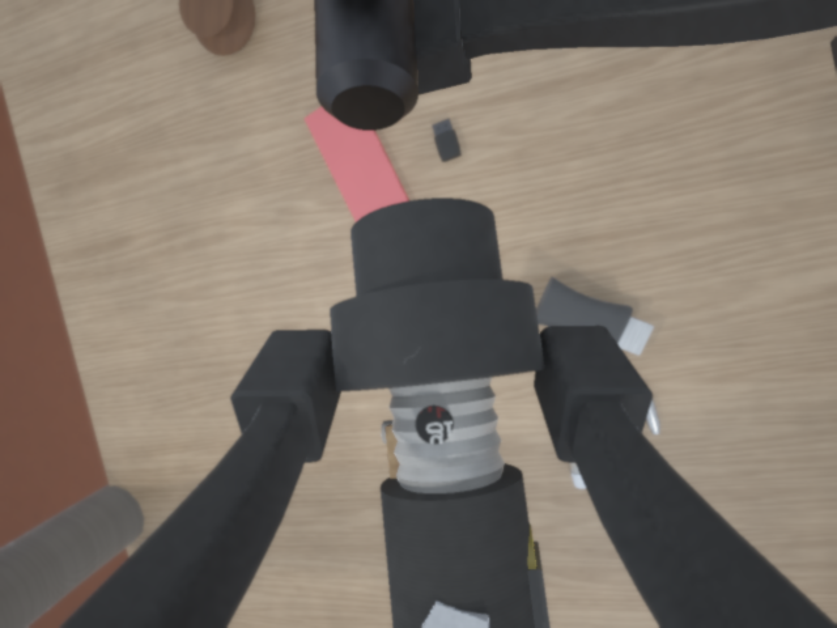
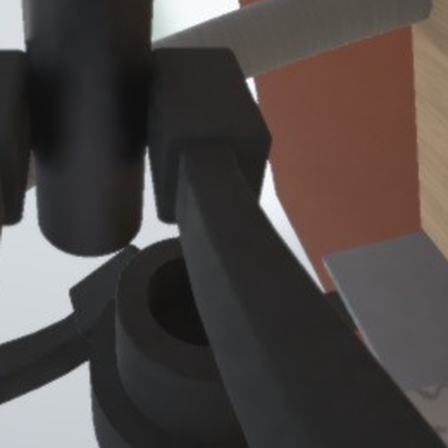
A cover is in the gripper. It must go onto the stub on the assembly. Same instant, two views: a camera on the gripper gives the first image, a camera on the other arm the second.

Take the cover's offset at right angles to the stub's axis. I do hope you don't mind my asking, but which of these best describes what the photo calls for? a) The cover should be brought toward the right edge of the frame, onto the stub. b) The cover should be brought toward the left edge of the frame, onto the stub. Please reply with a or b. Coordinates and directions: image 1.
b
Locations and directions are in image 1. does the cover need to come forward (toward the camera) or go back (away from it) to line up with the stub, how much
forward, 12.7 mm
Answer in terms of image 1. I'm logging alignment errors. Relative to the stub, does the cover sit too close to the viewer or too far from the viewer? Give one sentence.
It sits too far from the viewer.
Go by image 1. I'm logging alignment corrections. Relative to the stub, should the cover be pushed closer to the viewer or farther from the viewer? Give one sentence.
It should be pushed closer to the viewer.
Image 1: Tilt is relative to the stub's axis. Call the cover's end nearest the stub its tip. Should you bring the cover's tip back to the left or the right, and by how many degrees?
The right, 3°
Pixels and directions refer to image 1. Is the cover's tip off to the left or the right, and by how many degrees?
The left, 3°
